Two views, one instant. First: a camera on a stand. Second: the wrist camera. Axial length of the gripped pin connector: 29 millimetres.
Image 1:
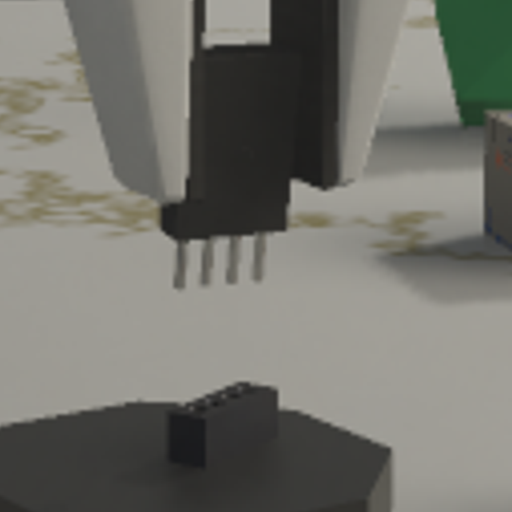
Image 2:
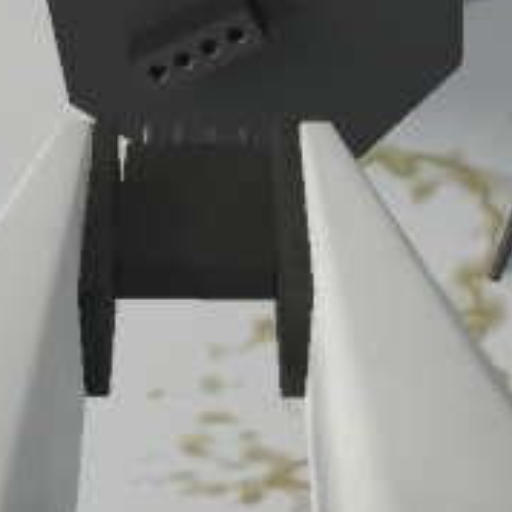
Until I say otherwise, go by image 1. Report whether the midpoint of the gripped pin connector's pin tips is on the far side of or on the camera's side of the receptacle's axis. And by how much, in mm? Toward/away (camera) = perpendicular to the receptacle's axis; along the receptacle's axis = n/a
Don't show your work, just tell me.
0.5 mm to the far side
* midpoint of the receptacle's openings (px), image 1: x=223, y=399
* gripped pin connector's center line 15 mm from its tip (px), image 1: x=228, y=164
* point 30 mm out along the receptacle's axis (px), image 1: x=224, y=153
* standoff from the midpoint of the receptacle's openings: 14.1 mm
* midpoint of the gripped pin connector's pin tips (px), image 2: x=199, y=130
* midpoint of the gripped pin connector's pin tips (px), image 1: x=218, y=283
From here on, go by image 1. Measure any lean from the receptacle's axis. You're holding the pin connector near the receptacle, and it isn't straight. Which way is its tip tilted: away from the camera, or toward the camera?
away
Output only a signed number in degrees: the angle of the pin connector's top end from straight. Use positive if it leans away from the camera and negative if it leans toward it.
-6.6
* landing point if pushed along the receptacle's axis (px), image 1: x=218, y=398
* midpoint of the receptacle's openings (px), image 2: x=196, y=54
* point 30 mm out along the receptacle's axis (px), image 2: x=195, y=218
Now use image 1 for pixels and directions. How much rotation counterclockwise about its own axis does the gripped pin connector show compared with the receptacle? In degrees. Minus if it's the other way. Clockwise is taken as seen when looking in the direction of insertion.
-29.6
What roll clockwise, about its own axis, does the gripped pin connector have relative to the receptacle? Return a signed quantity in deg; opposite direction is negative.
29.6
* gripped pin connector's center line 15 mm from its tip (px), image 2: x=197, y=201
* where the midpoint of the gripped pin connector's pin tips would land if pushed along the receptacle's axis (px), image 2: x=199, y=59
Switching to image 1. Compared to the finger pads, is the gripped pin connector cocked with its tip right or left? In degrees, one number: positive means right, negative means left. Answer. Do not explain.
-0.8
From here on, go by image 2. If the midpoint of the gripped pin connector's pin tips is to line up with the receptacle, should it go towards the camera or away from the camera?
towards
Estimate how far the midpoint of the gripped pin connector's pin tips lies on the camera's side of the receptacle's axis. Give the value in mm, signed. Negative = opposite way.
-0.7
